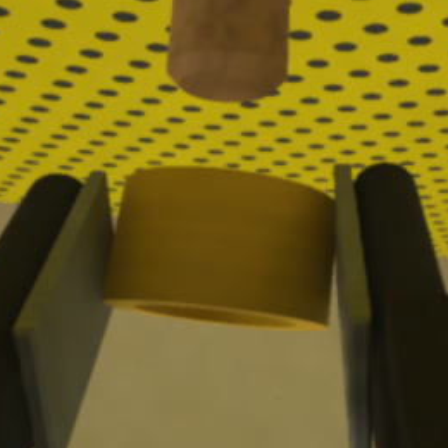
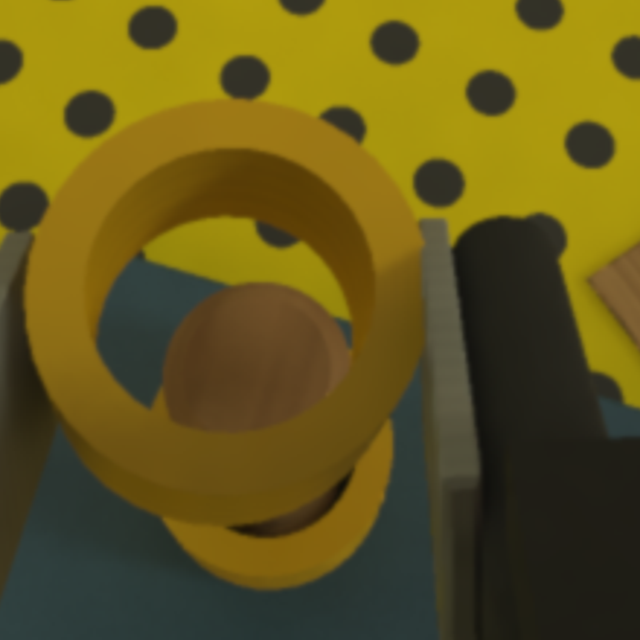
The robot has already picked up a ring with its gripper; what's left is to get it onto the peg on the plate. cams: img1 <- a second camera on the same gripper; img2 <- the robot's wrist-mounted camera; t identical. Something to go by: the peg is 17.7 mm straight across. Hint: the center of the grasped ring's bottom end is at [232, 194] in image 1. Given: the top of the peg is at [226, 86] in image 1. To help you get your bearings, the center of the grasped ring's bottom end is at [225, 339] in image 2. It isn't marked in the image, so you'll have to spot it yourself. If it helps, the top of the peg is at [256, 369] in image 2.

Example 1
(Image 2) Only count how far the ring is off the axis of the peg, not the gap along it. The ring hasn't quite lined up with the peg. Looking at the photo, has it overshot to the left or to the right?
It has overshot to the left.

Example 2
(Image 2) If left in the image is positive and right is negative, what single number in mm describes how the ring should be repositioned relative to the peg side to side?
-1.9 mm

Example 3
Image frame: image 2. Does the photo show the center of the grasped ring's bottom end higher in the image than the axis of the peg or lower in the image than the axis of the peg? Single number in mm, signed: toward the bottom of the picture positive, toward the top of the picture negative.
1.2

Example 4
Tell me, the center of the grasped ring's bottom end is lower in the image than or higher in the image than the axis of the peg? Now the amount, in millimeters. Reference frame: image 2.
1.2 mm lower

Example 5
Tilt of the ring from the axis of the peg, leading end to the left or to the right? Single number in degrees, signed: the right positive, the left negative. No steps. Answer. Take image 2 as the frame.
-5

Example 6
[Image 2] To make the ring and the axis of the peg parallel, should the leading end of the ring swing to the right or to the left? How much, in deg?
5° right
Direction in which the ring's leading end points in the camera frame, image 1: [0.10, -0.91, 0.40]
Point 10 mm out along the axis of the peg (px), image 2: [252, 342]
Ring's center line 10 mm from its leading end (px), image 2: [229, 305]
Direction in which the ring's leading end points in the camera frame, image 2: [-0.12, 0.47, 0.87]
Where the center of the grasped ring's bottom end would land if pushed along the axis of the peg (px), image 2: [236, 382]
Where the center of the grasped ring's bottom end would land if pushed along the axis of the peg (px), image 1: [238, 84]

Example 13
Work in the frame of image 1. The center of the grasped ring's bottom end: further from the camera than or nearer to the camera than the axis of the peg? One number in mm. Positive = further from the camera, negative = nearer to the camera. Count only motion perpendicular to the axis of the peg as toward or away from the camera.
-1.4

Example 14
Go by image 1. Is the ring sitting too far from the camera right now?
No

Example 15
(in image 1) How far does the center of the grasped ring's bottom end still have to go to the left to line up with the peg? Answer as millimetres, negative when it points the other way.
1.7

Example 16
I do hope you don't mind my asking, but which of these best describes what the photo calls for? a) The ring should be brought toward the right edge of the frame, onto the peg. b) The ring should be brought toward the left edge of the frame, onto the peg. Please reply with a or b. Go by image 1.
b
